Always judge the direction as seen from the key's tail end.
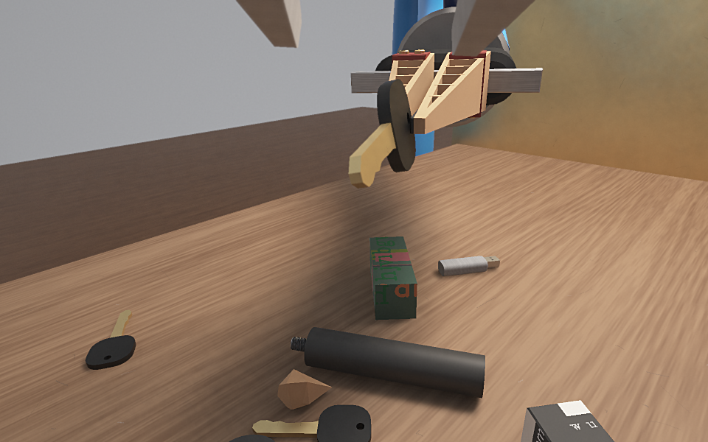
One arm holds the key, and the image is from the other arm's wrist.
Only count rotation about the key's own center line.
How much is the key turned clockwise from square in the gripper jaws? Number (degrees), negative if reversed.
11.6
